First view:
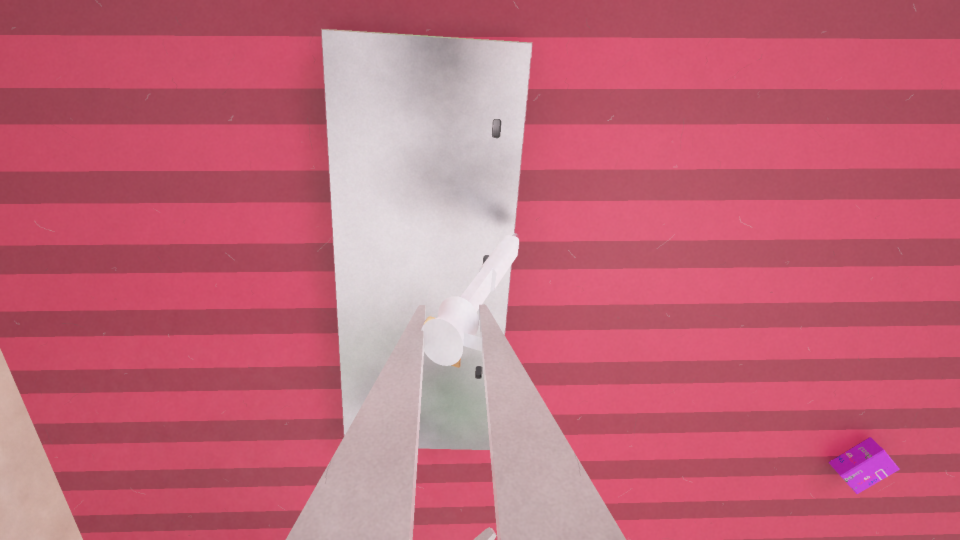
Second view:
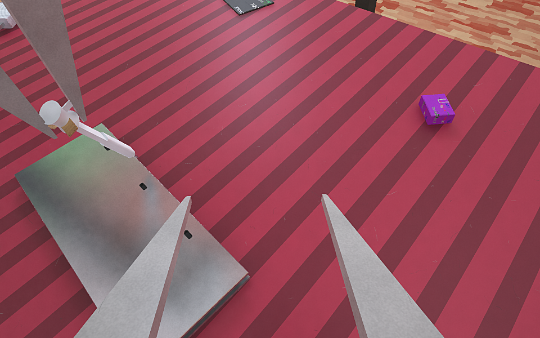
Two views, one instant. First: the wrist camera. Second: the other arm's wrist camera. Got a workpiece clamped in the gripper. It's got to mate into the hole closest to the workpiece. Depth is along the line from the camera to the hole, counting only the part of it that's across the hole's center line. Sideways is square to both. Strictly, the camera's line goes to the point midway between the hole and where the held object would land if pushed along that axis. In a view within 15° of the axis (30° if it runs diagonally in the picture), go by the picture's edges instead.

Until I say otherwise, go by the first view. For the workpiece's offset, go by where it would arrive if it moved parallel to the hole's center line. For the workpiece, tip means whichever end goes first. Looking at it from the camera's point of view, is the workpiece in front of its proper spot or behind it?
front
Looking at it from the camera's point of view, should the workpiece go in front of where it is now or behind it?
behind
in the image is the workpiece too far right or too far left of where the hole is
too far right
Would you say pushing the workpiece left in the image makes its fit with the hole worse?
No
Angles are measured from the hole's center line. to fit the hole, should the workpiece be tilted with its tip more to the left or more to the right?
left
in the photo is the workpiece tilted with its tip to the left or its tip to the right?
right
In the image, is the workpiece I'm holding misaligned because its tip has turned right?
Yes
